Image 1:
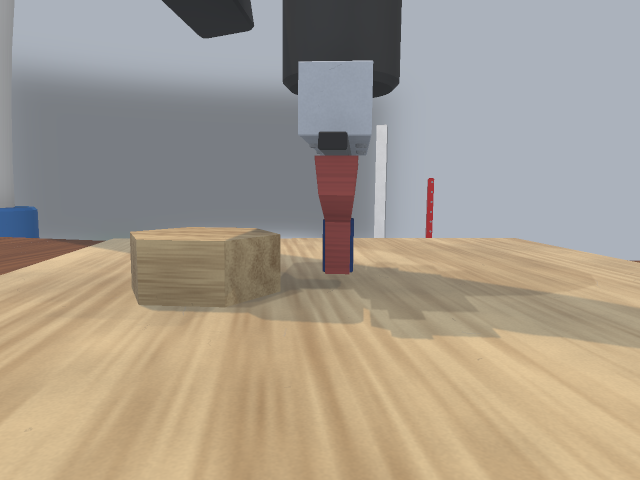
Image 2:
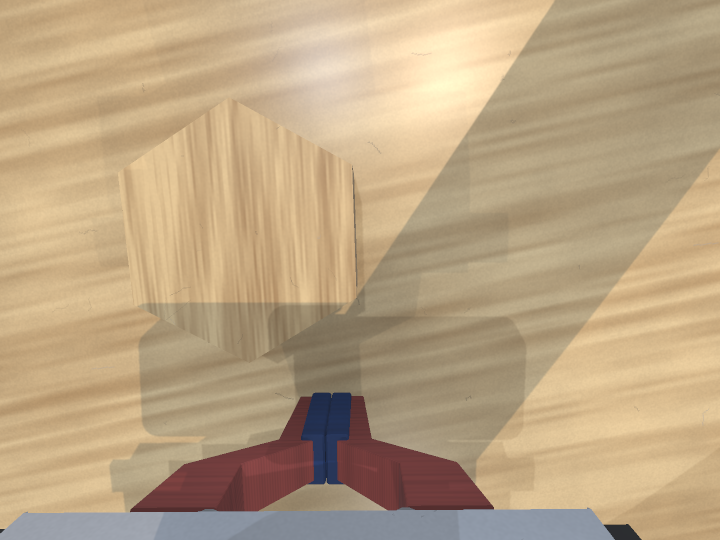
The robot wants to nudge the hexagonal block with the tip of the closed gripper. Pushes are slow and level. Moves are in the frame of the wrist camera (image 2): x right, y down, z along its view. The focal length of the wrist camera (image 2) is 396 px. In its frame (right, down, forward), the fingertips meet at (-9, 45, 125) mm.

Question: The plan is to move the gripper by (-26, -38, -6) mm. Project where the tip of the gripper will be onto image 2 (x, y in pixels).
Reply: (244, 292)

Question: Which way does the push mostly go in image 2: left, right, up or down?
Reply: up

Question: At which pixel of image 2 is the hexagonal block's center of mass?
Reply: (253, 233)

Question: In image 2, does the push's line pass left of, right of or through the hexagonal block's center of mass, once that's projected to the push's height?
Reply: Left of it

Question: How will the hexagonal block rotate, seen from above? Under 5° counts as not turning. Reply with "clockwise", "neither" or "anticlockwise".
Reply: clockwise

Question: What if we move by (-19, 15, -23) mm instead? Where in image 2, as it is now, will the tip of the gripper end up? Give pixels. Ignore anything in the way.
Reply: (251, 501)
